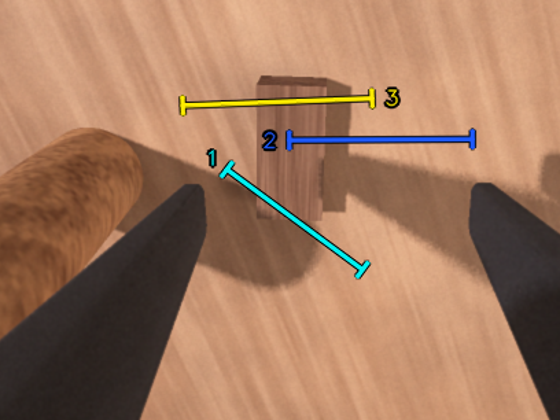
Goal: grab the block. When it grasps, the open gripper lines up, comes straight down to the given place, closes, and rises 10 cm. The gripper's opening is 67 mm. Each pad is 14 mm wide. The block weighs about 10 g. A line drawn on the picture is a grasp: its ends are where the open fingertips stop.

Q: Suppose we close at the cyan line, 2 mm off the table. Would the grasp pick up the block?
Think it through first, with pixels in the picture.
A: Open fingertips: [226, 169] and [362, 269]
Way in: clear.
The fingers overlap it by 12 mm from their tips.
They only catch its edge, so the first finger pushes it aside.
Answer: No
